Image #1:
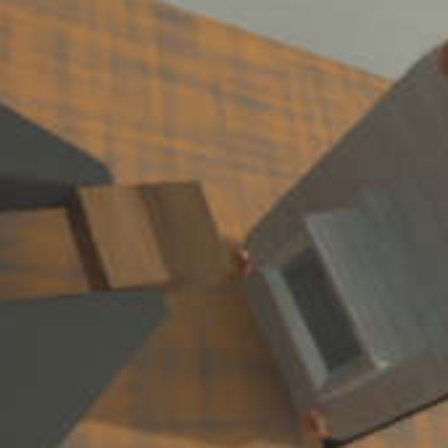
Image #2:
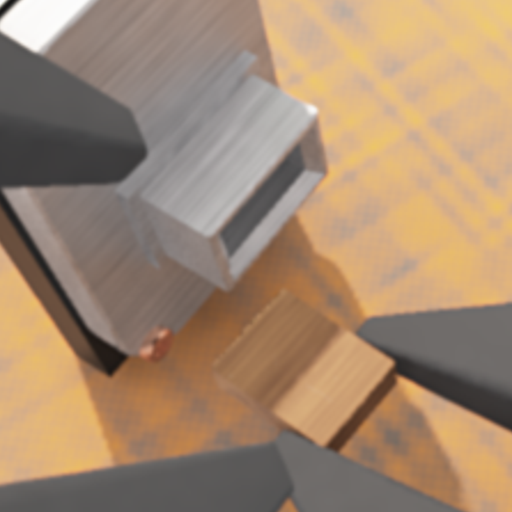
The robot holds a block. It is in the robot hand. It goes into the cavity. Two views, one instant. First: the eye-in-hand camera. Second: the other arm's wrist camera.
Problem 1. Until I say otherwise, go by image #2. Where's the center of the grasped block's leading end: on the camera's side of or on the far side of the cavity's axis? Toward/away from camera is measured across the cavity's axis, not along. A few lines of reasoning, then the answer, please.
Image #2: leading end at (249, 336), cavity at (273, 203)
Image #1: leading end at (208, 232), cavity at (310, 311)
Let g be the gap along the axis, d the offset away from image #2's camera, and s the offset downward in image #2
s ≈ 19.5 mm
In image #2 it looks 6.9 mm out along the axis: 0.9 g + 0.43 d - 0.02 s = 6.9
In image #1 it looks -17.6 mm across the axis (down is positive): 0.54 d - 0.84 s = -17.6
Solving: g = 9.2 mm, d = -2.3 mm
=> Camera's side
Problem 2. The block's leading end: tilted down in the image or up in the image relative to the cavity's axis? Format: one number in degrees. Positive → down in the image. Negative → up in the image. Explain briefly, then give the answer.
Leading end at (249, 336)
20 mm back along its center line: (353, 407)
If it were straight, that would be at (357, 402)
The difference has a component of 6.3 px down in the image
At about 6.78 px/mm, that's 6.3 / 6.78 = 0.9 mm
Its rear end leans asin(0.9 / 20) = 3° that way, so its leading end points up in the image
=> -3
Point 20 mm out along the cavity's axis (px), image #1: (212, 341)
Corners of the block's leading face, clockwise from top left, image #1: (200, 179), (234, 268), (216, 285), (183, 199)
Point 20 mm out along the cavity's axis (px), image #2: (378, 264)
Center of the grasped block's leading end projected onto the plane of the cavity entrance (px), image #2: (202, 307)
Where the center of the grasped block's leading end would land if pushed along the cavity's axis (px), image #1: (251, 225)
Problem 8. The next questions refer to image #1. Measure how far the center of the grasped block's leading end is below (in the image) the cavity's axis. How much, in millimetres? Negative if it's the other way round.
-16.7
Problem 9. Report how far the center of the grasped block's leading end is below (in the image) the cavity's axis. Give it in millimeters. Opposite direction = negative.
-16.7
